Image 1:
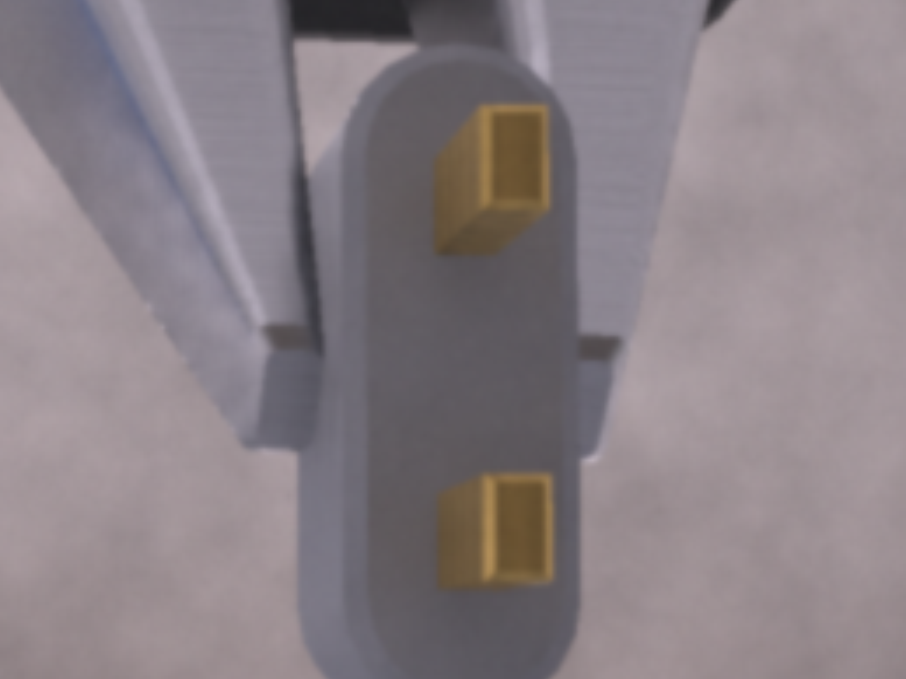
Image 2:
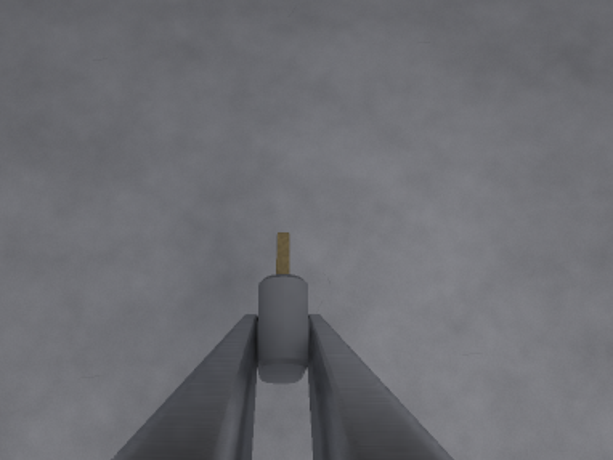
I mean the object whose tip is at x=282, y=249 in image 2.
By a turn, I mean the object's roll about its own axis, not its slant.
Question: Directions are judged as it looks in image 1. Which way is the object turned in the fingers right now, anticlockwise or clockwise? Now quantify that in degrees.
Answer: 2° anticlockwise
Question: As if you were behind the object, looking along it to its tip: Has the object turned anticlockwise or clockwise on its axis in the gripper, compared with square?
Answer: clockwise
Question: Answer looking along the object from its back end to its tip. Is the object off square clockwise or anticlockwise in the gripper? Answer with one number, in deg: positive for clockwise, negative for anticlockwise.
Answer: 2
